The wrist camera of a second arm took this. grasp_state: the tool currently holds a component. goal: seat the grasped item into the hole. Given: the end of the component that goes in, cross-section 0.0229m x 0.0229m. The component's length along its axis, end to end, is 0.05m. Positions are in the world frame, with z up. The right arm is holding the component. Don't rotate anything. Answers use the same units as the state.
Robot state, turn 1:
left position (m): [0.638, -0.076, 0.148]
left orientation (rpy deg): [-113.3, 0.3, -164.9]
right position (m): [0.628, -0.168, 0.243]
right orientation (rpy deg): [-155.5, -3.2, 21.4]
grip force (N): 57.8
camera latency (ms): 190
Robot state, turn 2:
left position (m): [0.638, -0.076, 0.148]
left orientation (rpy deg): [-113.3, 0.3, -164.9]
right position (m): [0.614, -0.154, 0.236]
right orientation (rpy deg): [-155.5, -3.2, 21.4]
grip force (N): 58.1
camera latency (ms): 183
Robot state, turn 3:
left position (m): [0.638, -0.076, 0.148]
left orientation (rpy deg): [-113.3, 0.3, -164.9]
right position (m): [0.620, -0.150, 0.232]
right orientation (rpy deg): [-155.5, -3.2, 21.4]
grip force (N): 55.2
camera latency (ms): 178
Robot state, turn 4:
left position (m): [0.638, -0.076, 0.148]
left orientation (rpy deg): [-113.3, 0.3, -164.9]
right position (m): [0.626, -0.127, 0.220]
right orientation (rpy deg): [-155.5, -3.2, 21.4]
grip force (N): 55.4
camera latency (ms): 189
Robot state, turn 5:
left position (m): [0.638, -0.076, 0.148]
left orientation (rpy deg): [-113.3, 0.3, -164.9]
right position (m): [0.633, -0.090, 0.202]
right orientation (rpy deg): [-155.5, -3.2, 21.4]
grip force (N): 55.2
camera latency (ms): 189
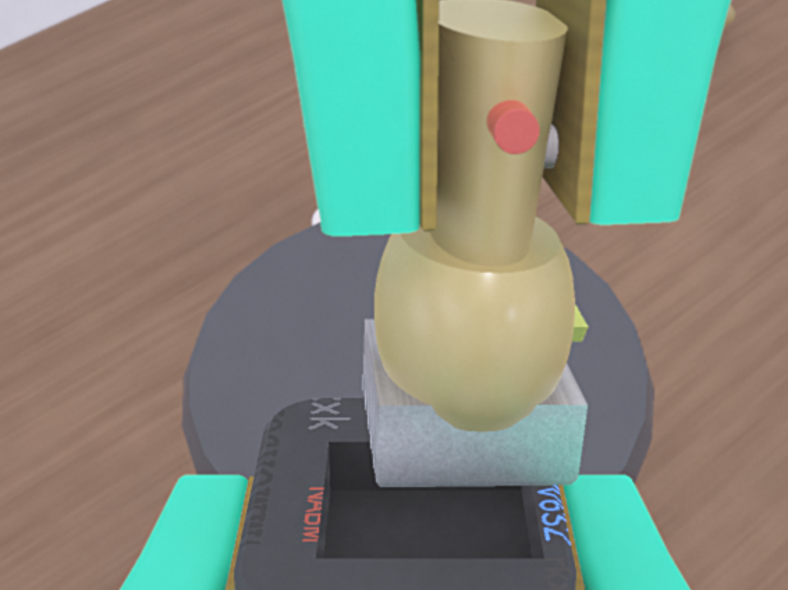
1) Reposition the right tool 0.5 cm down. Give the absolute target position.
[0.633, -0.090, 0.197]
